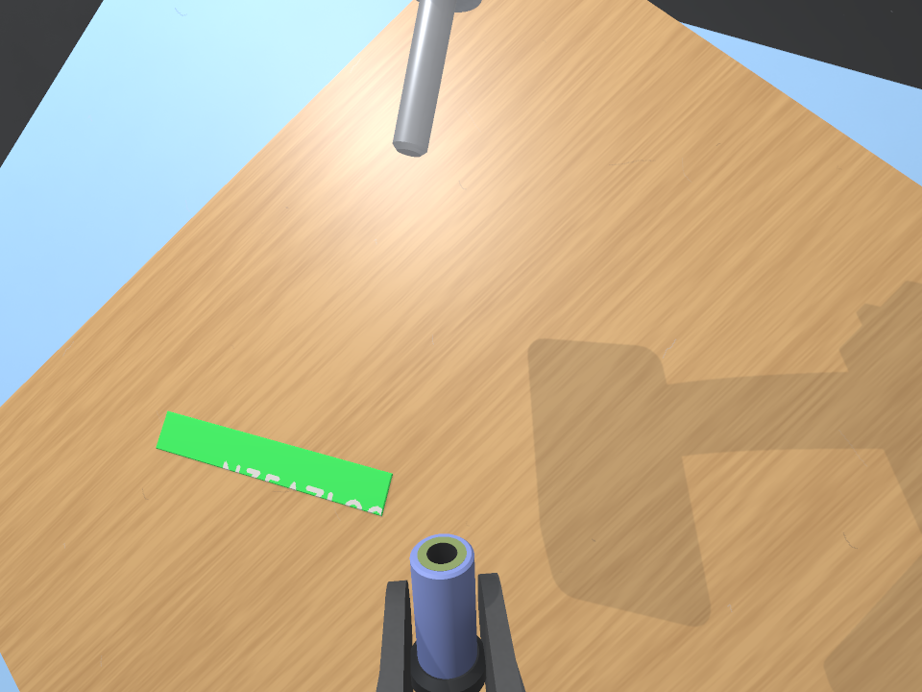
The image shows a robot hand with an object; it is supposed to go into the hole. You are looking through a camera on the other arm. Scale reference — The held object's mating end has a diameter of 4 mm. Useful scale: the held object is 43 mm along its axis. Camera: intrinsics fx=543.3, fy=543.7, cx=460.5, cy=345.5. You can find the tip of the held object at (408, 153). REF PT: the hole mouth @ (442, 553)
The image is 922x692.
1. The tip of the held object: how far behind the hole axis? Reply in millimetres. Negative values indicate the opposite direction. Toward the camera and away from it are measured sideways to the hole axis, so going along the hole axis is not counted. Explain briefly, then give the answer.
Leading end at (408, 153), hole at (442, 553)
Gap along the axis ≈ 55.0 mm
Pushed straight in, it lands at (433, 551)
Its miss has a component of 3.0 px away from the viewer
Scale that way ≈ 4.72 px/mm
Offset = 3.0 / 4.72 = 0.6 mm
=> 0.6

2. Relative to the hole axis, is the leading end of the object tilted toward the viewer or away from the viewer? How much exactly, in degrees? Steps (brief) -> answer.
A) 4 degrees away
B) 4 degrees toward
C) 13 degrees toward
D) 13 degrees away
If it were straight, the object would be seen about 90° from end-on
It's seen about 103° from end-on
Its tail end leans 103 - 90 = 13° away from the viewer, so its leading end points toward the viewer
=> C

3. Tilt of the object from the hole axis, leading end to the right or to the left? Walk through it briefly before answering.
Leading end at (408, 153)
10 mm back along its center line: (426, 62)
If it were straight, that would be at (402, 53)
The difference has a component of 23.2 px to the right
At about 9.2 px/mm, that's 23.2 / 9.2 = 2.5 mm
Its tail end leans asin(2.5 / 10) = 14° that way, so its leading end points to the left
=> Left

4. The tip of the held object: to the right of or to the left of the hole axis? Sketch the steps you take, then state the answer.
Leading end at (408, 153), hole at (442, 553)
Gap along the axis ≈ 55.0 mm
Pushed straight in, it lands at (433, 551)
Its miss has a component of 8.6 px to the left
Scale that way ≈ 6.86 px/mm
Offset = 8.6 / 6.86 = 1.3 mm
=> Left

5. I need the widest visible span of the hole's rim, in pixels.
31

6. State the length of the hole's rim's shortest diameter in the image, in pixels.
21

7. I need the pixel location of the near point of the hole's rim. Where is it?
(442, 564)

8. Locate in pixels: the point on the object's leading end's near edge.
(409, 150)

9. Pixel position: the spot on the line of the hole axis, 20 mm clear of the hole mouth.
(435, 431)

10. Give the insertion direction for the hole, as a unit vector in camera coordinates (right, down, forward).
[0.03, 0.94, 0.34]

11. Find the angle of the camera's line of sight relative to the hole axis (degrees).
50

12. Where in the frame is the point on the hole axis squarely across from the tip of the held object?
(420, 152)
